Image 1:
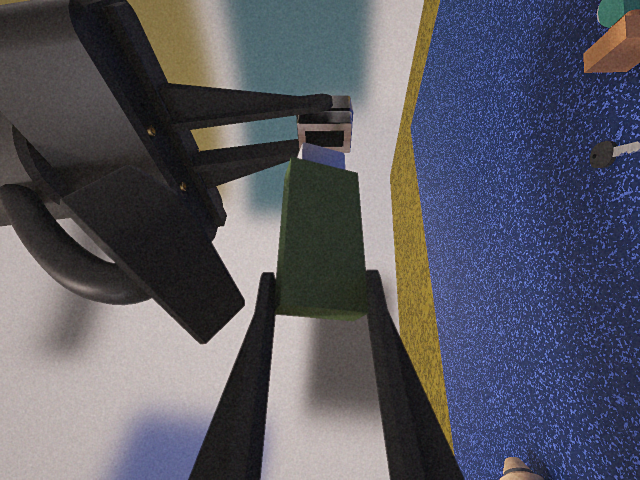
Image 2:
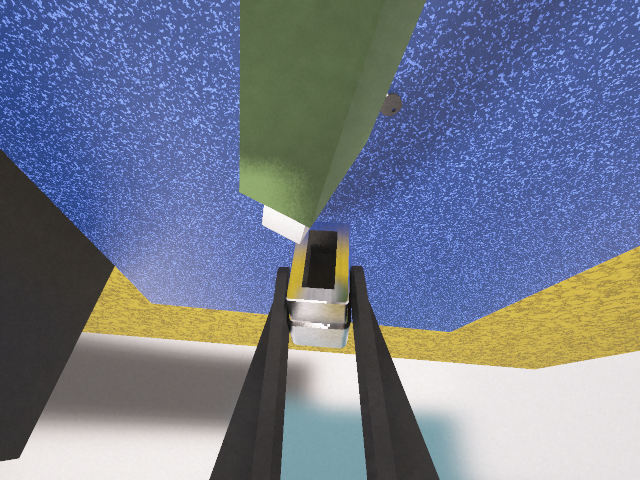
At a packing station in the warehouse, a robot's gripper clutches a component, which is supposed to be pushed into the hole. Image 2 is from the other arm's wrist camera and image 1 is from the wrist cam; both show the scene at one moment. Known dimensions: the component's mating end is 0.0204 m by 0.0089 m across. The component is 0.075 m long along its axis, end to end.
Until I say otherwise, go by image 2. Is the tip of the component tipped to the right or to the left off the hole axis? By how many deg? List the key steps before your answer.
Tip at [301, 207]
30 mm back along its center line: [338, 69]
If it were straight, that would be at [288, 62]
The difference has a component of 49.6 px to the right
At about 6.81 px/mm, that's 49.6 / 6.81 = 7.3 mm
Its rear end leans asin(7.3 / 30) = 14° that way, so its tip points to the left
So: Left, 14°

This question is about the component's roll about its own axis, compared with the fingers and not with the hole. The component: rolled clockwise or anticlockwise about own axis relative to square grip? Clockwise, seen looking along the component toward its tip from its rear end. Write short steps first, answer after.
Across its tip, its midline runs from [285, 199] to [317, 215]
Square in the fingers, that would run from [283, 203] to [319, 211]
So it's rolled about 19° clockwise
So: Clockwise

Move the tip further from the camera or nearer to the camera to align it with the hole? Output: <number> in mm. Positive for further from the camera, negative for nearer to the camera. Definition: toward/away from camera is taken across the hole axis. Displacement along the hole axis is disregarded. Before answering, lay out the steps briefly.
Image 2: tip at [301, 207], hole at [320, 257]
Image 1: tip at [320, 154], hole at [324, 139]
Let g be the gap along the axis, d the offset away from image 2's camera, and s the offset to the right in image 2
s ≈ -4.2 mm
In image 2 it looks 11.6 mm out along the axis: 0.56 g + 0.83 d + 0.04 s = 11.6
In image 1 it looks -1.7 mm across the axis (right is positive): 0.99 d + 0.15 s = -1.7
Solving: g = 22.6 mm, d = -1.1 mm
So: 1.1

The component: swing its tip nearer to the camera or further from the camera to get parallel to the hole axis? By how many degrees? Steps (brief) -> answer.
If it were straight, the component would be seen about 45° from end-on
It's seen about 44° from end-on
Its rear end leans 45 - 44 = 1° nearer to the camera, so its tip points further from the camera
So: Nearer, 1°

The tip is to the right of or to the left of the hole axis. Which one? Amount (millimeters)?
Left, 4.2 mm

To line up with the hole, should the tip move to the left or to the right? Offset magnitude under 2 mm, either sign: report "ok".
Right

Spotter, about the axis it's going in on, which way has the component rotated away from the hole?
Clockwise

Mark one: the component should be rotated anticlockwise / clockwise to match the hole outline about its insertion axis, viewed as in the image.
anticlockwise

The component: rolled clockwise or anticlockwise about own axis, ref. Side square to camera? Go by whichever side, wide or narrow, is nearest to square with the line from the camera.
Clockwise

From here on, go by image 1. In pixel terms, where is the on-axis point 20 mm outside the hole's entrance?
[324, 158]

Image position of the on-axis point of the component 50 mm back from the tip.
[320, 248]

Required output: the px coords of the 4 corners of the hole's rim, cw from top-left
[304, 130], [344, 130], [343, 146], [305, 147]

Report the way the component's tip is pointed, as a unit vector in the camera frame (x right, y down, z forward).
[0.00, -0.87, 0.49]

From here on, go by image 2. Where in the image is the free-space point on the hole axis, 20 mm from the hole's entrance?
[319, 210]

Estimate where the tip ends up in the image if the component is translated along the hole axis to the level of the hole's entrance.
[306, 261]

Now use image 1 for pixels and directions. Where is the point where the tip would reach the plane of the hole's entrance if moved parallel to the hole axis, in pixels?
[321, 131]

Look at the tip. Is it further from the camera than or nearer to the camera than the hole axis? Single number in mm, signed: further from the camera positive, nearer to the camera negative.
-4.0

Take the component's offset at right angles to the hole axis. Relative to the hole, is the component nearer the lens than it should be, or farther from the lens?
Nearer
